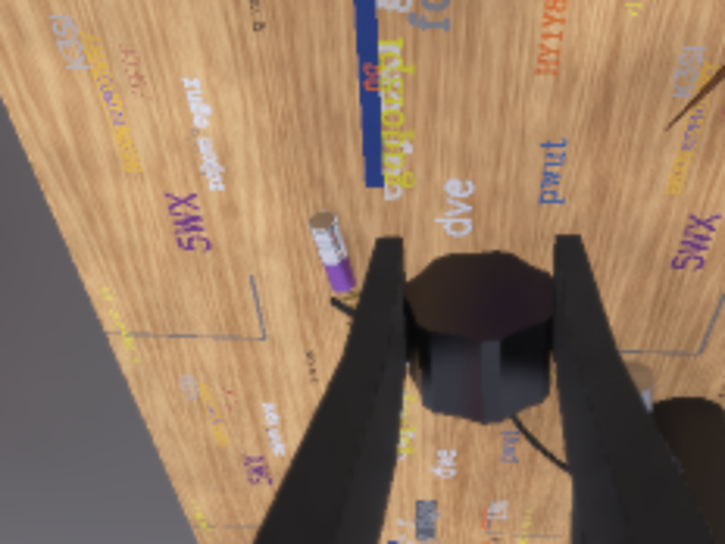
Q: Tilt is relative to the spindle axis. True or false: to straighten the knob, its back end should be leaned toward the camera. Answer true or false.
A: true
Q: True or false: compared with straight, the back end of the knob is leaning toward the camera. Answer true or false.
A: false
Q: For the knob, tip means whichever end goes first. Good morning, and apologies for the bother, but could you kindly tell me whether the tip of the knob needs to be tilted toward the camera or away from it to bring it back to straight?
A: Away
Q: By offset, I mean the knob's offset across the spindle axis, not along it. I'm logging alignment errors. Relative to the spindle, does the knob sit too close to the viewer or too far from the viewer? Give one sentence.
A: It sits too close to the viewer.
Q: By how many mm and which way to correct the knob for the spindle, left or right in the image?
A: 26.2 mm right
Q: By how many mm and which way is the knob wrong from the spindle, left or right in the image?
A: 26.2 mm left
